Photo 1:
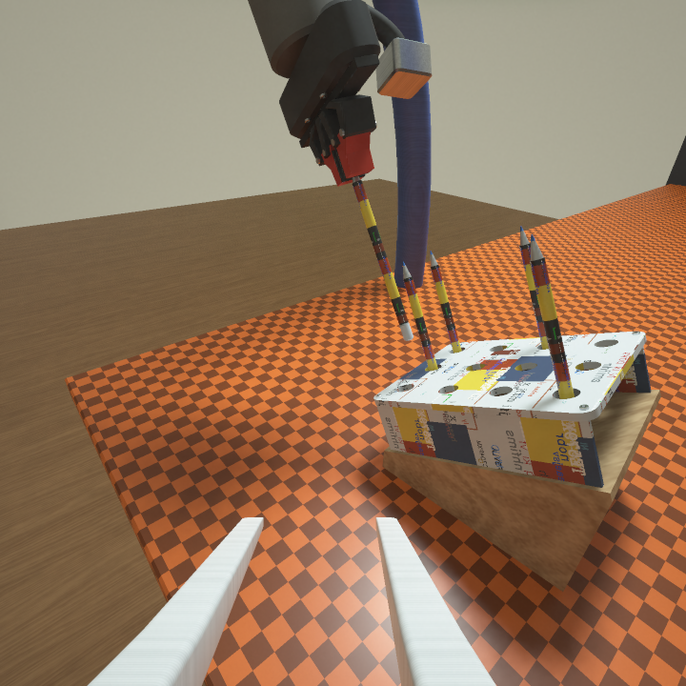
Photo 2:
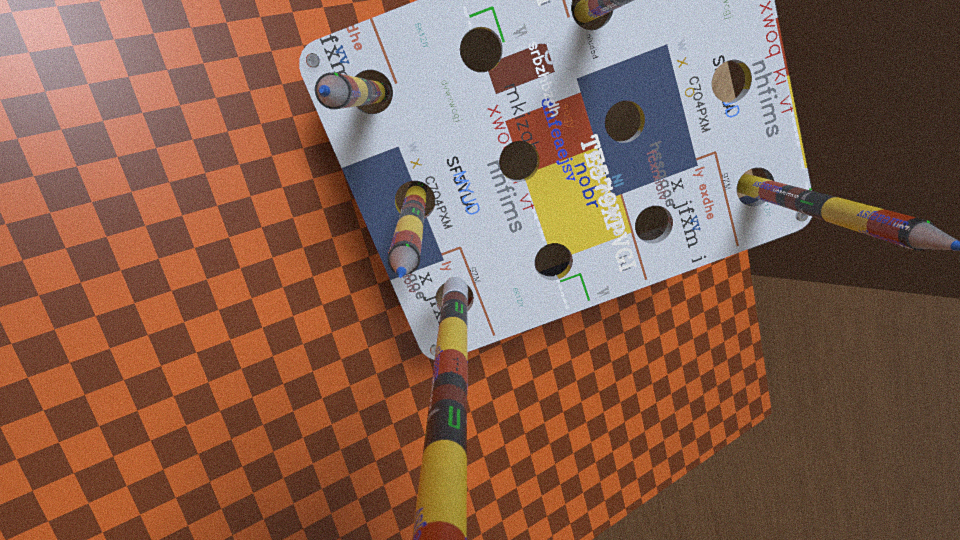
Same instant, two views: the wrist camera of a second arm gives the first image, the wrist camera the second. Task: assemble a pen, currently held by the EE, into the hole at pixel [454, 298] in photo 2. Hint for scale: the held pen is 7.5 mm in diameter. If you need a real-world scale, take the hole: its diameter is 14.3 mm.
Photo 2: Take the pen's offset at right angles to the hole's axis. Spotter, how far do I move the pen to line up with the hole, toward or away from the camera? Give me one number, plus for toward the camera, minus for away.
-15.4 mm
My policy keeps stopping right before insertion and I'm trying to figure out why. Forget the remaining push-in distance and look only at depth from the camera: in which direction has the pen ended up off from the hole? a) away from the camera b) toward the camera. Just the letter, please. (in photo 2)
b
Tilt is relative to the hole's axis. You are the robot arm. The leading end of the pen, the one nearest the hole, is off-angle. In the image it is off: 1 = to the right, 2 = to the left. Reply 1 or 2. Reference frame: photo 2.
1
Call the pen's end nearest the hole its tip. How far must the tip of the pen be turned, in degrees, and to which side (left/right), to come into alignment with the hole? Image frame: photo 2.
3 degrees, left
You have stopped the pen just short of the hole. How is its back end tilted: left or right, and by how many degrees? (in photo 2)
Left, 3°
